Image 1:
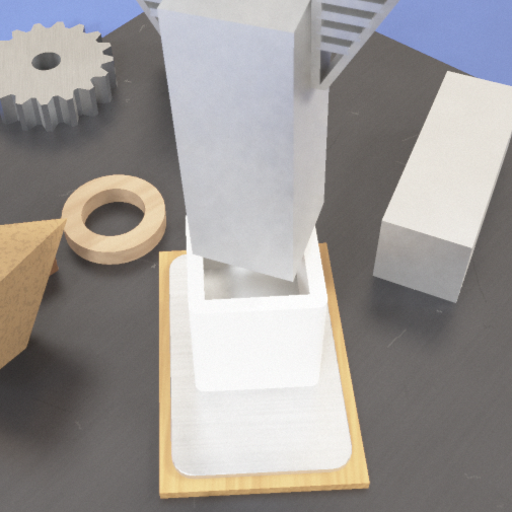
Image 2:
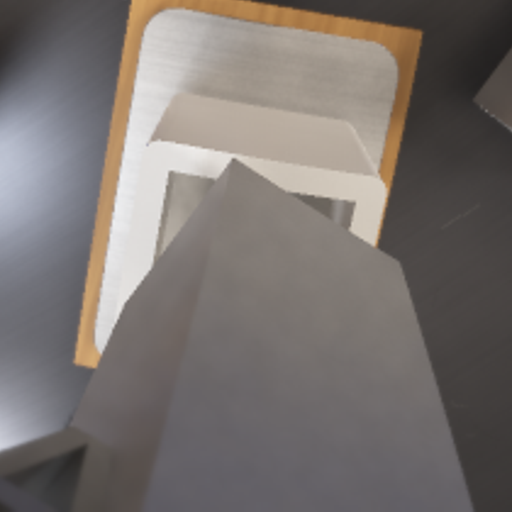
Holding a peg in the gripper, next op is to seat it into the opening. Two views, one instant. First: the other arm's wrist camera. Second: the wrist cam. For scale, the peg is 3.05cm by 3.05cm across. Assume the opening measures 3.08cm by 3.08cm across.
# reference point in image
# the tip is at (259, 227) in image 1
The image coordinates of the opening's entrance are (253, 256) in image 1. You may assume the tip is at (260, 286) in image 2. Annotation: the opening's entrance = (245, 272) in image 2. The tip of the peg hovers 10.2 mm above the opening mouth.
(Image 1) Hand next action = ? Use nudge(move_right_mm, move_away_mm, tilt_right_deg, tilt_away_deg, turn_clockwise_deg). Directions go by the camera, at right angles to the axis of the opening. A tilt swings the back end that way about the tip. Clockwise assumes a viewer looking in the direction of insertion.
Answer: nudge(-1.7, -2.5, 2, 2, -24)
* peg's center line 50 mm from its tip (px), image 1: (253, 104)
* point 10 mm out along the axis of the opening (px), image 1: (253, 234)
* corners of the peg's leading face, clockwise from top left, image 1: (228, 179), (323, 202), (292, 281), (192, 254)
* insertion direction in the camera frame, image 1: [0.05, 0.69, 0.72]
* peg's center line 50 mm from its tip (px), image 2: (239, 493)
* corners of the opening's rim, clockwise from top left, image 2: (169, 170), (356, 201), (317, 363), (140, 334)
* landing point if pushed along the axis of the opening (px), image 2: (259, 262)
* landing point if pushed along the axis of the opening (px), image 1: (258, 249)
